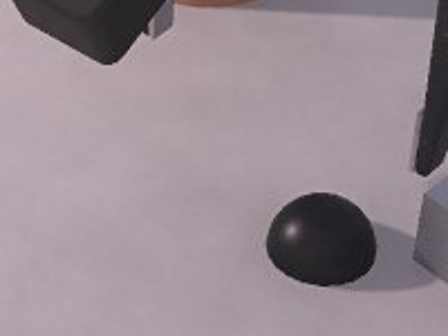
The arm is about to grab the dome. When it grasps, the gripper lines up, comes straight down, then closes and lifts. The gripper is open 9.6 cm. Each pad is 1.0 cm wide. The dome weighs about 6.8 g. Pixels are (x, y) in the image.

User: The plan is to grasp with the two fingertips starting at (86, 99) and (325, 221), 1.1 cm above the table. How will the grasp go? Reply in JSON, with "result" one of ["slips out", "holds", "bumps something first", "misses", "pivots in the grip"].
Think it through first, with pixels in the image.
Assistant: Way in: a finger hits the dome at (327, 210).
Answer: {"result": "bumps something first"}
